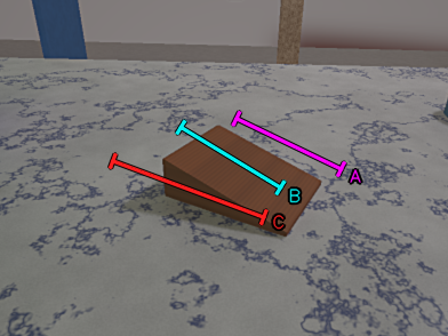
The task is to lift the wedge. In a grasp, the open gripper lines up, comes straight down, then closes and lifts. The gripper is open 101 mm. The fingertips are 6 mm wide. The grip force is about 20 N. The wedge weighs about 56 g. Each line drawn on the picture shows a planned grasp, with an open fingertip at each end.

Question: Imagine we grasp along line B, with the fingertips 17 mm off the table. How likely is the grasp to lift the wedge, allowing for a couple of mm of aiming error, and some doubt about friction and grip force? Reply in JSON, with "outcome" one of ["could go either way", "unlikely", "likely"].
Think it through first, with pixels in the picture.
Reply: Open fingertips: (180, 127) and (280, 187)
Way in: clear.
The fingers overlap it by 7 mm from their tips.
They meet a corner or a slope.
That's too steep for friction to hold.
Answer: {"outcome": "unlikely"}
